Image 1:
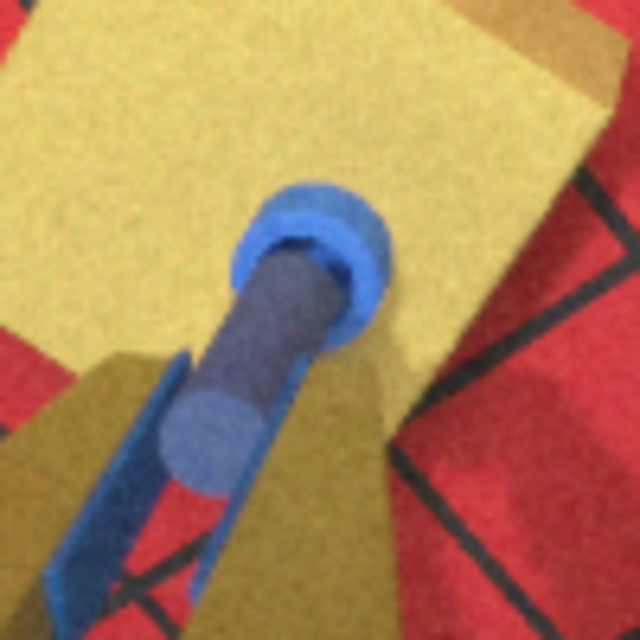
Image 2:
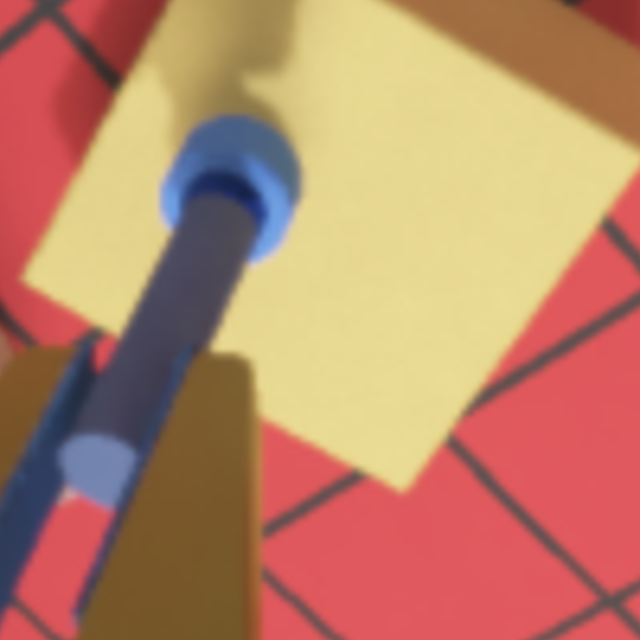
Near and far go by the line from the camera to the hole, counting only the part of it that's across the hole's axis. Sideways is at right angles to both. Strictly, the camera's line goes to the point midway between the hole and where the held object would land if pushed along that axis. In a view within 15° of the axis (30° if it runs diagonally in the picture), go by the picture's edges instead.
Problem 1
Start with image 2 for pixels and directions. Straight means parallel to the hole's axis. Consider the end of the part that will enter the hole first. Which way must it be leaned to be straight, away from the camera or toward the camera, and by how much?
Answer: Away from the camera, 6.2°
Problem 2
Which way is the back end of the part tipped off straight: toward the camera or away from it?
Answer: The back end is tipped away from the camera.
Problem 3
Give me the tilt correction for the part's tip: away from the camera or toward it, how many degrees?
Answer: Away from the camera, 6.2°
